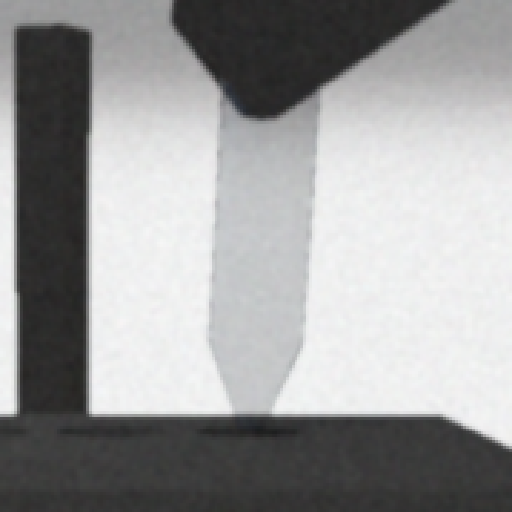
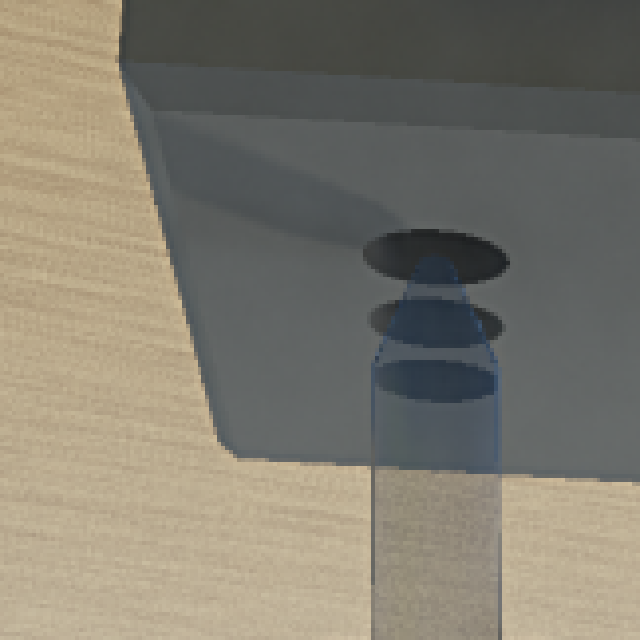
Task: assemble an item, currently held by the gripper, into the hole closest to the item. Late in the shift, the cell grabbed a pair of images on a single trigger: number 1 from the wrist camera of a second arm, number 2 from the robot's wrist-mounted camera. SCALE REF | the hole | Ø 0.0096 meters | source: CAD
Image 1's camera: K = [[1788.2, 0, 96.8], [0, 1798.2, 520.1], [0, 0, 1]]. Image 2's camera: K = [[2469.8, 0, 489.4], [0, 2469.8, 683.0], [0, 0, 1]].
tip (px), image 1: [250, 428]
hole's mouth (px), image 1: [250, 431]
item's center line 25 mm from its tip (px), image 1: [268, 132]
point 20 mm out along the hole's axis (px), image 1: [253, 195]
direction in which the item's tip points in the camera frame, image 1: [-0.04, 0.98, 0.21]
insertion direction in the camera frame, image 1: [0.00, 0.99, 0.15]
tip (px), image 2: [434, 262]
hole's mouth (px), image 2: [435, 258]
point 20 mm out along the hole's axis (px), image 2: [417, 550]
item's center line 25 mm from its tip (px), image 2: [436, 626]
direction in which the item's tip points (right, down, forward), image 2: [-0.01, -0.97, 0.26]
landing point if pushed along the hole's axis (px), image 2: [435, 258]
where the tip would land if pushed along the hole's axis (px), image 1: [250, 431]
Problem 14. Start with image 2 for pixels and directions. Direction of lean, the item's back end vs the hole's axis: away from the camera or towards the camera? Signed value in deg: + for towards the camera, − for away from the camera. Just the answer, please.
2.6
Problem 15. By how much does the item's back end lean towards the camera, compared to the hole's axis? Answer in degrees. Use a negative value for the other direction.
2.6
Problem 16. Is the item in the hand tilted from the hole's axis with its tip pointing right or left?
left
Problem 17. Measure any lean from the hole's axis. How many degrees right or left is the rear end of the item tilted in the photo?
3.6° right.
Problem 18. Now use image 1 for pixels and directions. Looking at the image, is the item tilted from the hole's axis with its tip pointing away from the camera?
yes
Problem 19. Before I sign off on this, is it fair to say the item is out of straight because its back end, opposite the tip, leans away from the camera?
No
